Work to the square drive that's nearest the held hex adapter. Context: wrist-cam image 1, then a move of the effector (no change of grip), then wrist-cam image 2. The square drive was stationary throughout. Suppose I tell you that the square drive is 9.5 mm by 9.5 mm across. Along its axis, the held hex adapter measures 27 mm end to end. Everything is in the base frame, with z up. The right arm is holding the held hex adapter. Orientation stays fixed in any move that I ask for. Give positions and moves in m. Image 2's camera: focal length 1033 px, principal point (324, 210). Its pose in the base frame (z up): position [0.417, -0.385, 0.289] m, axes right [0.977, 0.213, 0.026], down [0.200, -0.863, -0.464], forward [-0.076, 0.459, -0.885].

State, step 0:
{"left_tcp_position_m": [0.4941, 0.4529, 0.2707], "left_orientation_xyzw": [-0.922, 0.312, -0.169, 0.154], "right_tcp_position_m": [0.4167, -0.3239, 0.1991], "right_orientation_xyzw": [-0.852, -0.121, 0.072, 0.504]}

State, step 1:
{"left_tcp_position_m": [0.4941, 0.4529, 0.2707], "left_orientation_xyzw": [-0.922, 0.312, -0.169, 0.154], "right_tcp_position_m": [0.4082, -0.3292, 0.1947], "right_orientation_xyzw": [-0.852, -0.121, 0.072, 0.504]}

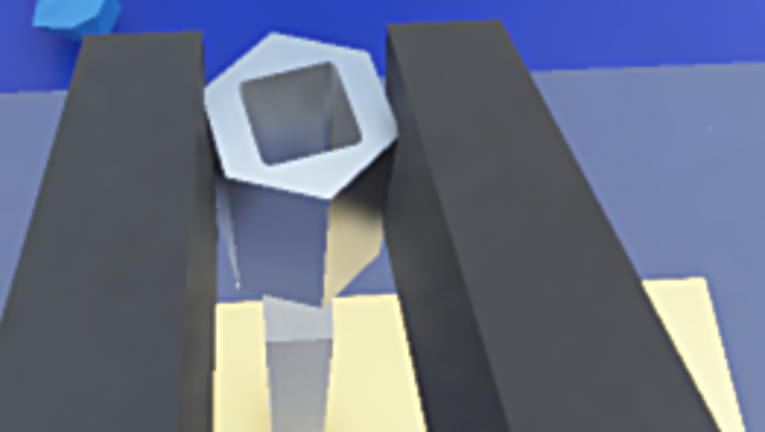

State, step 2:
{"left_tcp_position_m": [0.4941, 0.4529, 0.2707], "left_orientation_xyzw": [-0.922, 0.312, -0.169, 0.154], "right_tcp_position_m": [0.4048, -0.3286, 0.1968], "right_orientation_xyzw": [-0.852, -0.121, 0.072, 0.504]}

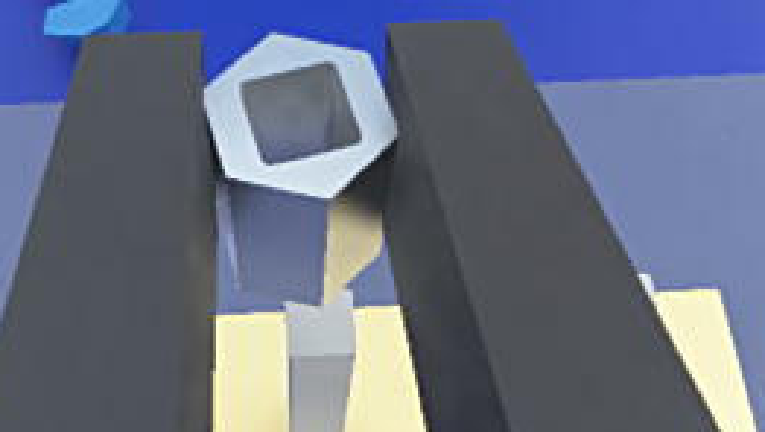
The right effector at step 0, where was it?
[0.4167, -0.3239, 0.1991]

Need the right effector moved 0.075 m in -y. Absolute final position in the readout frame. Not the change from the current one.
[0.4048, -0.4036, 0.1968]

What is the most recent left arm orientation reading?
[-0.922, 0.312, -0.169, 0.154]
